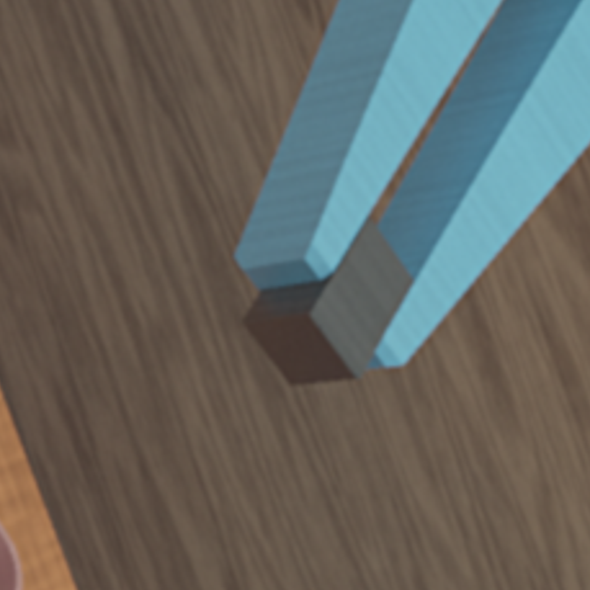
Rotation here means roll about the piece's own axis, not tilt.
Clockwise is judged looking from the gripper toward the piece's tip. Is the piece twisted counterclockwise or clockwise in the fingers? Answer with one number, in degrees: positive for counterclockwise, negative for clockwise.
1

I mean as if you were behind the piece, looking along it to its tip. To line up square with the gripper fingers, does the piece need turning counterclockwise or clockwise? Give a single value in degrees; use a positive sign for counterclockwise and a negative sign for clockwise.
-1
